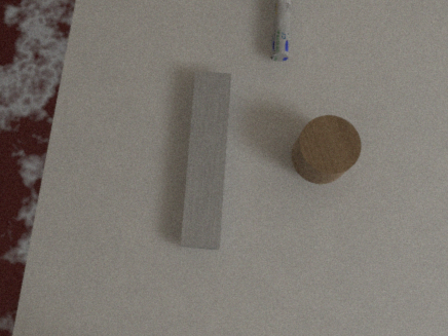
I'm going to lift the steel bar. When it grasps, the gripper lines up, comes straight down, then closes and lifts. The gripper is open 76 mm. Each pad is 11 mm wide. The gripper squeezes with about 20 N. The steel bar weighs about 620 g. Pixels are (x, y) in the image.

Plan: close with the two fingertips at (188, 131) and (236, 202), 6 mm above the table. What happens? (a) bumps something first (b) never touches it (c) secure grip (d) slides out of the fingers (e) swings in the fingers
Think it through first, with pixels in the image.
Way in: a finger hits the steel bar at (193, 124).
Answer: a
